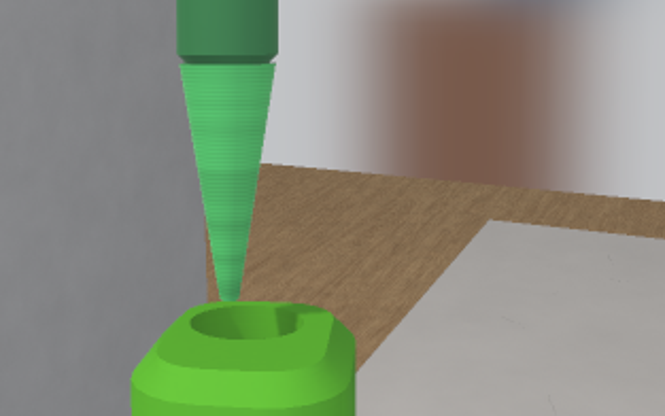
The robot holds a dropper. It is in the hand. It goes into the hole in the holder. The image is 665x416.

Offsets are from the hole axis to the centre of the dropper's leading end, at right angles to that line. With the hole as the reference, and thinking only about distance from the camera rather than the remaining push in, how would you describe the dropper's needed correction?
Closer to the camera
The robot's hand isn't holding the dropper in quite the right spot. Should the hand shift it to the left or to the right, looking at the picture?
It should shift it to the right.
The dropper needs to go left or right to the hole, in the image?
Right
